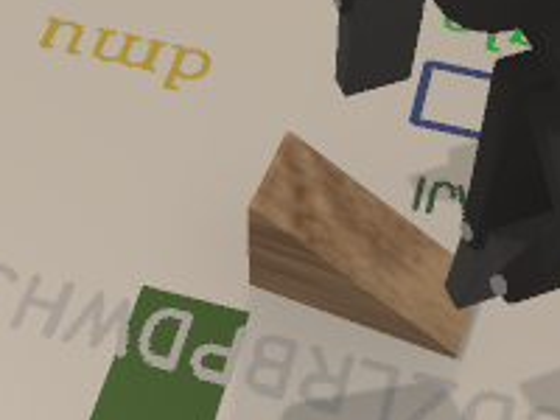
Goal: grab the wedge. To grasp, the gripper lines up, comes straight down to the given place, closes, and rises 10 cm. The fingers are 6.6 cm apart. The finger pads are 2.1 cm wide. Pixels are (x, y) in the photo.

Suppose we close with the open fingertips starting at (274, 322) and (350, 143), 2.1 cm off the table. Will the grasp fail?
No.
